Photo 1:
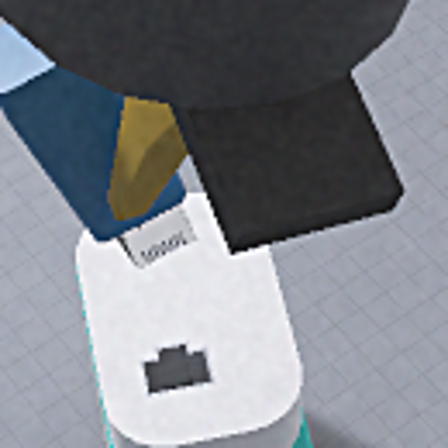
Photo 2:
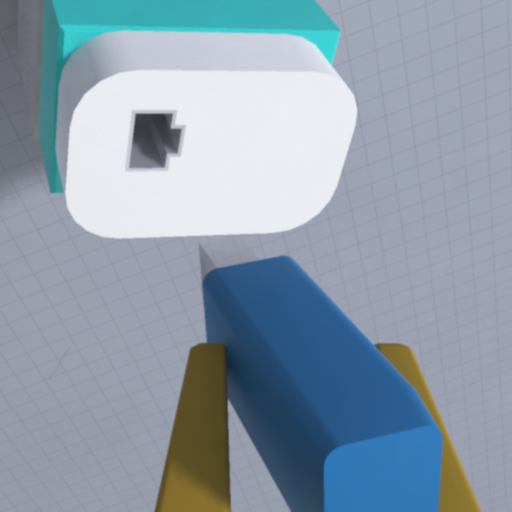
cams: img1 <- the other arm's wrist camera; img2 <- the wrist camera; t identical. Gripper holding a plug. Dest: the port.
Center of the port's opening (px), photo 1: [176, 372]
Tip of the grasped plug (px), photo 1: [162, 240]
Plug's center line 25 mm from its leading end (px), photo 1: [109, 161]
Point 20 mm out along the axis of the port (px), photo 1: [169, 315]
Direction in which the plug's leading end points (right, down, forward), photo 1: [0.26, 0.37, 0.89]
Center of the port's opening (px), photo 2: [150, 141]
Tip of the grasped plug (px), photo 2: [220, 270]
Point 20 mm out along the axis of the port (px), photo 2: [173, 202]
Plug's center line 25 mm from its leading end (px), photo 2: [275, 346]
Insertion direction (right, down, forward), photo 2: [-0.21, -0.63, 0.75]
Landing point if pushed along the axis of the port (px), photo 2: [168, 143]
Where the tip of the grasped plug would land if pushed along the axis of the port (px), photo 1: [176, 356]

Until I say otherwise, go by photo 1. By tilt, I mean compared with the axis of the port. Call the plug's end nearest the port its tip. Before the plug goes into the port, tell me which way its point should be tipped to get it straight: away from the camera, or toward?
Toward

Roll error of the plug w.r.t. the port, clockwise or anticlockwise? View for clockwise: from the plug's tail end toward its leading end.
Anticlockwise

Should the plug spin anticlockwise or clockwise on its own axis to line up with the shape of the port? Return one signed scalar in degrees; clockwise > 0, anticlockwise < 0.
+9

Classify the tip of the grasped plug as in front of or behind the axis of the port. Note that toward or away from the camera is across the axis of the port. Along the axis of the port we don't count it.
Behind

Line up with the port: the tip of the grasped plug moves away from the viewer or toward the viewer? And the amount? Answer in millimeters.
4 mm toward

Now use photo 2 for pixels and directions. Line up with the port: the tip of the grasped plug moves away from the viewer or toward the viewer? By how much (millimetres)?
2 mm toward

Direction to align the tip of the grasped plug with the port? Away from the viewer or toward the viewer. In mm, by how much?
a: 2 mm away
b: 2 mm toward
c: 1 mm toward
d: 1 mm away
b

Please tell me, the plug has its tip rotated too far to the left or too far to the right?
Too far to the left.

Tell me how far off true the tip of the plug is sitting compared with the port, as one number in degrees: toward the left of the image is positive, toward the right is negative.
7°
